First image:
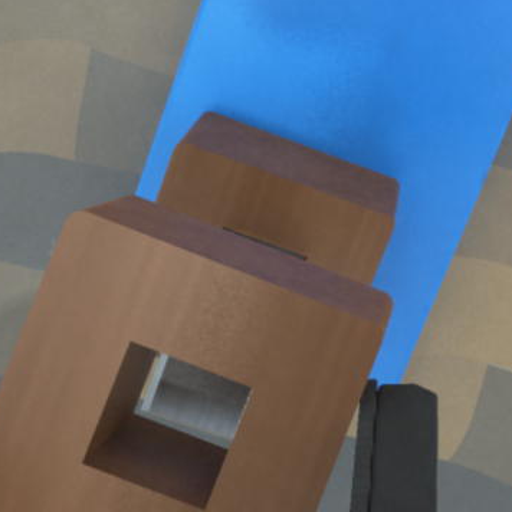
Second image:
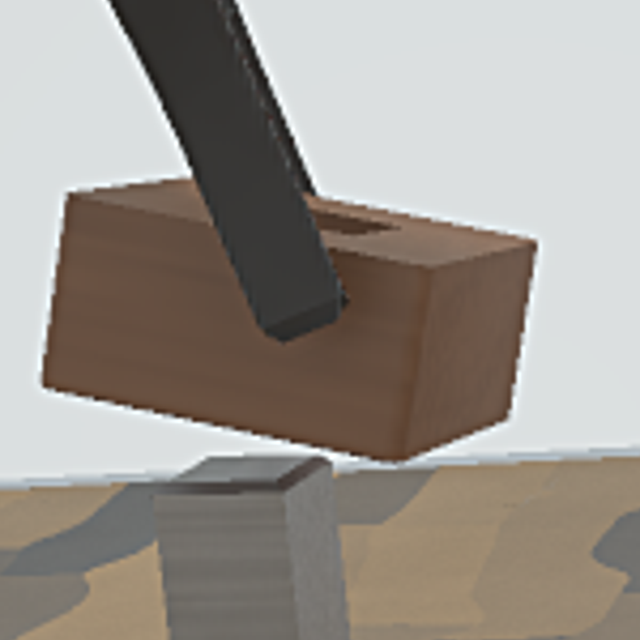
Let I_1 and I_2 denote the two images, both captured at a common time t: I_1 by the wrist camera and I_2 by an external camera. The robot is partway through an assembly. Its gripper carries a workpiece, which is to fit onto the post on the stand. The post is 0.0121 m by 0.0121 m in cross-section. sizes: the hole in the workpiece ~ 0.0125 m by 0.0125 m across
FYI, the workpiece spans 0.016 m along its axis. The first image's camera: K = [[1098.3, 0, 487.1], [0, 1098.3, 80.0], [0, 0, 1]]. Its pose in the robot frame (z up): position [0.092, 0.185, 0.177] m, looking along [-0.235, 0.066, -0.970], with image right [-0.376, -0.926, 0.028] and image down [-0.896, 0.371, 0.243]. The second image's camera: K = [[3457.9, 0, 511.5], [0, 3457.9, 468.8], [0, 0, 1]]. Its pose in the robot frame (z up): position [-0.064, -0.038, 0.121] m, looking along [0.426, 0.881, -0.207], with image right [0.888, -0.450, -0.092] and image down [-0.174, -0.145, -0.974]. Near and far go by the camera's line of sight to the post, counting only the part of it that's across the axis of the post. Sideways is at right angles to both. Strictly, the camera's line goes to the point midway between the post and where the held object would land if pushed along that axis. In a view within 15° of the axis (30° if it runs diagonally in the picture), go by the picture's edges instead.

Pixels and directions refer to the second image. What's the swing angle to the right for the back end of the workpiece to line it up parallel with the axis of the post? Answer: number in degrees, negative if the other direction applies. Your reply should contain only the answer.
-15

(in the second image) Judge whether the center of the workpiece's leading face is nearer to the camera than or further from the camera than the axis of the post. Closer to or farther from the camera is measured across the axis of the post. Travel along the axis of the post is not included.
nearer

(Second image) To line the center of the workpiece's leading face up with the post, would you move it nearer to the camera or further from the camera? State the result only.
further

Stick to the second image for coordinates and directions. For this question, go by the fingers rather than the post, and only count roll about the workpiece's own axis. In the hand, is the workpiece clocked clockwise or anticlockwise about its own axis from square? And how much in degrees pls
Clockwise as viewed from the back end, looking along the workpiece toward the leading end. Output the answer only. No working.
22° clockwise

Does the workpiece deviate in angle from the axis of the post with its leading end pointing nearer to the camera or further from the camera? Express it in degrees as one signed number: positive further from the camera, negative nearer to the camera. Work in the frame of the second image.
0

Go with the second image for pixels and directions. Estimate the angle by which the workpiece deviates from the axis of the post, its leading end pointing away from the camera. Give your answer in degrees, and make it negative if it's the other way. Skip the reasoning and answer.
0

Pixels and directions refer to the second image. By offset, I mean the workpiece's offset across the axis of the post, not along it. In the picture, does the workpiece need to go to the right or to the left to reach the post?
It needs to go to the left.

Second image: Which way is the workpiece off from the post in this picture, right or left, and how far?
Right, 4 mm

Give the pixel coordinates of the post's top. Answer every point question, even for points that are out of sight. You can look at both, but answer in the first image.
[204, 387]

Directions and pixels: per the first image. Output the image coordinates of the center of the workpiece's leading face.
[207, 380]

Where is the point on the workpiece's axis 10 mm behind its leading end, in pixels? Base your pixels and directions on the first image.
[184, 406]

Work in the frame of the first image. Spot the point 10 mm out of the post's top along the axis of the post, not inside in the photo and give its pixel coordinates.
[183, 436]

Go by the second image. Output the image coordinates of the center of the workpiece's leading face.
[282, 404]

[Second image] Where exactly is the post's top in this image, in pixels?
[242, 467]

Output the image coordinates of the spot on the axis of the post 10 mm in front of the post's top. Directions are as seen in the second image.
[229, 354]

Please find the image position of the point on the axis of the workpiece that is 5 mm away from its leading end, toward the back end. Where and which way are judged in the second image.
[290, 347]

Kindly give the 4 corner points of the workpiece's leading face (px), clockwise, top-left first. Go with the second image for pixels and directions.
[32, 387], [180, 350], [513, 420], [398, 466]

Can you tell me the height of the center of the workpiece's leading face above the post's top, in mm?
6

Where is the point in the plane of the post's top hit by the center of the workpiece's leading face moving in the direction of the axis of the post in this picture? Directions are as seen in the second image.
[288, 467]

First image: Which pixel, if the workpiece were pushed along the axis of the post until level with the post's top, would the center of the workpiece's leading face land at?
[217, 356]

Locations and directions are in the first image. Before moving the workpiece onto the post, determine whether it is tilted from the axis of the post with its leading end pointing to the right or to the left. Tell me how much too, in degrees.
6° right

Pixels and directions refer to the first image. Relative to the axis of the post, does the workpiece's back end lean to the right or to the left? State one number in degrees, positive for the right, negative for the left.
-6

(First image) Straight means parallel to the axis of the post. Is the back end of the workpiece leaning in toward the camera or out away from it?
toward
